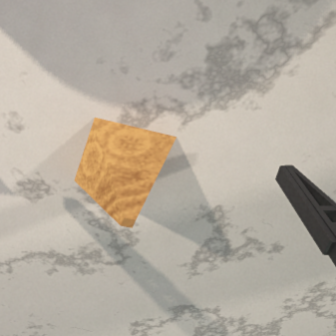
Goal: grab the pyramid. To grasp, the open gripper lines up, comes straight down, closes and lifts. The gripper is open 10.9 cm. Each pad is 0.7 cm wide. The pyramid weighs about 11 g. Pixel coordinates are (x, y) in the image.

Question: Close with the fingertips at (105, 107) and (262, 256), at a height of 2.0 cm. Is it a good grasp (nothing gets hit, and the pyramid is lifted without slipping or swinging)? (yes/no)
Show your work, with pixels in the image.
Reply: Way in: clear.
Between the pads: nothing. They close 0.4 cm to the side of it.
Answer: no
